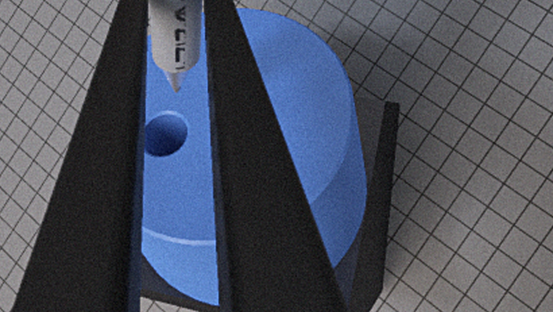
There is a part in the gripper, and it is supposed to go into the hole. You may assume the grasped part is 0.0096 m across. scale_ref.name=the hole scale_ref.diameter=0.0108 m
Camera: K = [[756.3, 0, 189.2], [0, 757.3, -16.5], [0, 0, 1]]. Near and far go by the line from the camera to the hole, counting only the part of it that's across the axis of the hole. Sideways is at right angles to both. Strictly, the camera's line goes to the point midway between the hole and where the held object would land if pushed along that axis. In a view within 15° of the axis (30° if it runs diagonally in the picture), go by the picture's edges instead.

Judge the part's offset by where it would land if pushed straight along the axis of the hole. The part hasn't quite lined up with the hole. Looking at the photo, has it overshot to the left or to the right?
It has overshot to the right.
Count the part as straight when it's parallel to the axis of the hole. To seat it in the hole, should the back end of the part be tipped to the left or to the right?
left
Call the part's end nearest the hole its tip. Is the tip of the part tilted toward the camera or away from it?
away
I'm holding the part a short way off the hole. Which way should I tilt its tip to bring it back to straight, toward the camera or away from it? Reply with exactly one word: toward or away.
toward
